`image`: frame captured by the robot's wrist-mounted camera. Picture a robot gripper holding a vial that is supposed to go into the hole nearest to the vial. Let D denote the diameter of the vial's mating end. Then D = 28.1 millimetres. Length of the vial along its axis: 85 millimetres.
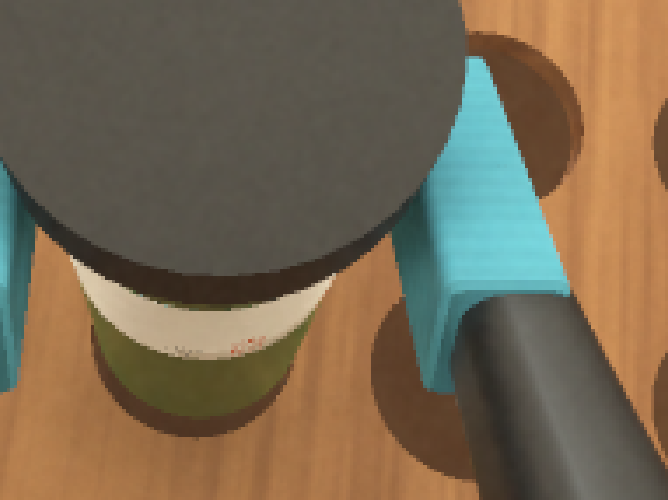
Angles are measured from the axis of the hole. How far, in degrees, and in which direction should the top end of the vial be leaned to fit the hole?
2° to the right
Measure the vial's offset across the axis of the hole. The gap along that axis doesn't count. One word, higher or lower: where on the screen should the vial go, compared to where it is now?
lower
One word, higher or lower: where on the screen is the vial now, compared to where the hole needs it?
higher
